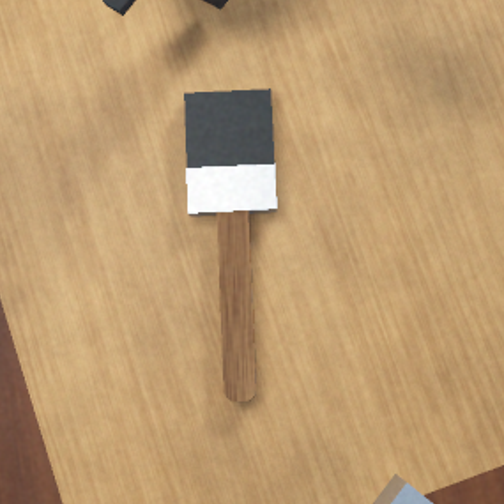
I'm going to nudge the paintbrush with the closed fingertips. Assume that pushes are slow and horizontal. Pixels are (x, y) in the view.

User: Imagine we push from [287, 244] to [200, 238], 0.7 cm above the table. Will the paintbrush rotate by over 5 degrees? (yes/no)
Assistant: yes
